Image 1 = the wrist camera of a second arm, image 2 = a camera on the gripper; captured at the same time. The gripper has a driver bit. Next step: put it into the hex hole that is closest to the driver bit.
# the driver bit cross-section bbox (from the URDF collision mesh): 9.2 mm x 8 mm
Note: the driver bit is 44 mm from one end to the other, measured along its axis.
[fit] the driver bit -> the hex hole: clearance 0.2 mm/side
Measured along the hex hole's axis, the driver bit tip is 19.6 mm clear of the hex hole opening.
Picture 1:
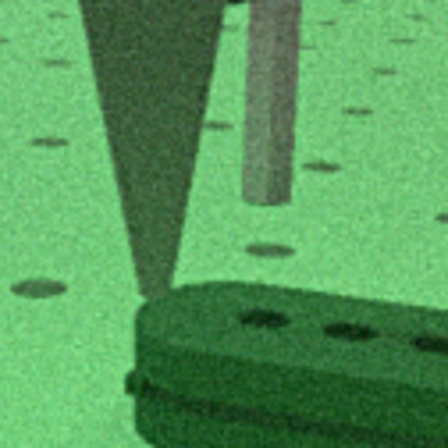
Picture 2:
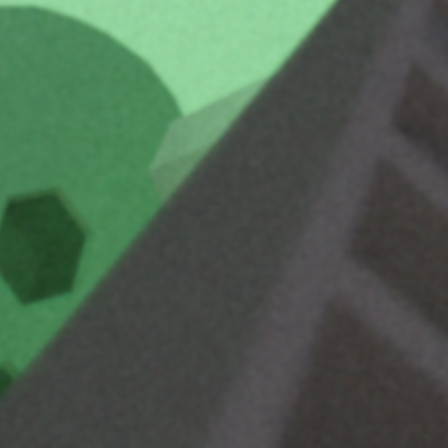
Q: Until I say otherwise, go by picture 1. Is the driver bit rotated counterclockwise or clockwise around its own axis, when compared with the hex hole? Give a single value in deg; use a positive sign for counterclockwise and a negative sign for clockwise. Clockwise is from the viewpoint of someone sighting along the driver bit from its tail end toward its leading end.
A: -13
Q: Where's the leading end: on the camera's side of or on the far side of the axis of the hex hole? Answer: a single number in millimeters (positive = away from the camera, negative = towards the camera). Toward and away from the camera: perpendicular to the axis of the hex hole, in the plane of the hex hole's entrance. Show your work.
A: Picture 1: leading end at [266, 200], hex hole at [265, 317]
Picture 2: leading end at [192, 176], hex hole at [42, 246]
Let g be the gap along the axis, d the offset away from picture 1's camera, and s the offset to the right in picture 1
s ≈ -0.8 mm
In picture 1 it looks 18.8 mm out along the axis: 0.94 g + 0.35 d = 18.8
In picture 2 it looks 12.0 mm out along the axis: 0.55 g + 0.77 d - 0.32 s = 12.0
Solving: g = 19.5 mm, d = 1.3 mm
Final answer: +1.3
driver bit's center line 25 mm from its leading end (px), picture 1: [273, 41]
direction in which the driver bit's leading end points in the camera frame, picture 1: [-0.05, 0.92, 0.39]
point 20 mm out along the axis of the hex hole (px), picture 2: [182, 184]
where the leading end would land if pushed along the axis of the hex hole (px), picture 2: [55, 237]
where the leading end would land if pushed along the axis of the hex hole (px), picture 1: [261, 314]
